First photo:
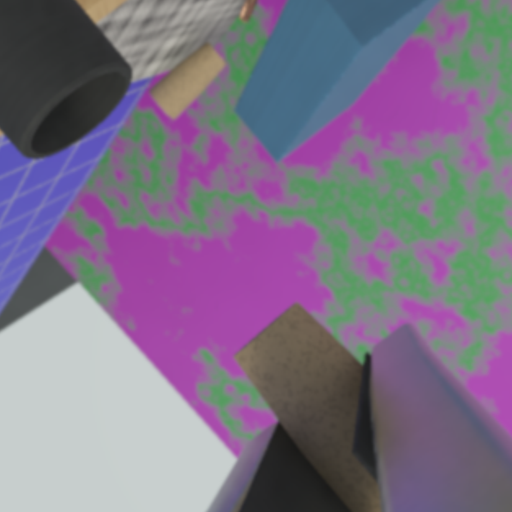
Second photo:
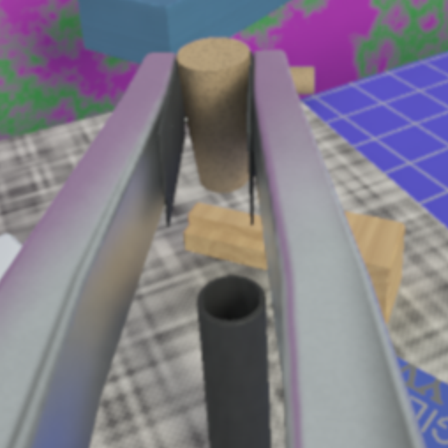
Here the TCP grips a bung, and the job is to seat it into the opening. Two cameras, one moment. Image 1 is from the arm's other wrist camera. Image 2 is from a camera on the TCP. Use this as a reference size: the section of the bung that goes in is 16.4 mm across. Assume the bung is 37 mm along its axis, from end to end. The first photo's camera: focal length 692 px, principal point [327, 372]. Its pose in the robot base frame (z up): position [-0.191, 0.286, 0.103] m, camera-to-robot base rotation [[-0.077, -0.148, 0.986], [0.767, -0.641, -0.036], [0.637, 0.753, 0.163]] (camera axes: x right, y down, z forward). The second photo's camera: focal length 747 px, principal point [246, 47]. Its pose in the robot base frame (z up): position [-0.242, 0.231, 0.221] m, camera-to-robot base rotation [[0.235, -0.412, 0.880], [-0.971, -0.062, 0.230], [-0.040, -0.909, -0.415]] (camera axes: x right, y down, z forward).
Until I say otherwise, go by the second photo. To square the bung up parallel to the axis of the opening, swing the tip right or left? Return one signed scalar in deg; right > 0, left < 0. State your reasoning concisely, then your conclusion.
Tip at [224, 177]
30 mm back along its center line: [215, 77]
If it were straight, that would be at [217, 75]
The difference has a component of 2.6 px left
At about 4.1 px/mm, that's 2.6 / 4.1 = 0.6 mm
Its rear end leans asin(0.6 / 30) = 1° that way, so its tip points right
Answer: -1
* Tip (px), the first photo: [265, 328]
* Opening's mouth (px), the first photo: [79, 114]
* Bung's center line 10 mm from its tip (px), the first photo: [307, 378]
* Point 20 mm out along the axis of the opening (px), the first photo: [175, 226]
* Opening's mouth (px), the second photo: [231, 298]
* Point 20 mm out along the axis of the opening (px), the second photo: [227, 241]
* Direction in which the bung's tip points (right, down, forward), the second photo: [0.06, 0.89, 0.44]
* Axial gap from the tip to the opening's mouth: 39.9 mm
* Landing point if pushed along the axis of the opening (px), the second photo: [231, 295]
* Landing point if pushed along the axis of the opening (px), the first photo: [82, 115]
